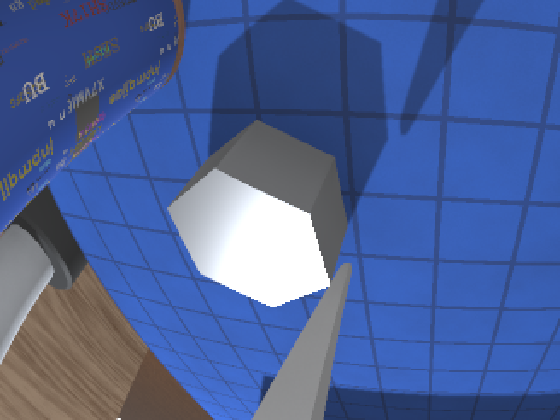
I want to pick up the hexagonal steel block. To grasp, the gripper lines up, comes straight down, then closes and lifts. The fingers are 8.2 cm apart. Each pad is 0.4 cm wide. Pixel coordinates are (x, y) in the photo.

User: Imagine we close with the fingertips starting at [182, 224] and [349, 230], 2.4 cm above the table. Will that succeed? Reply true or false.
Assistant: true
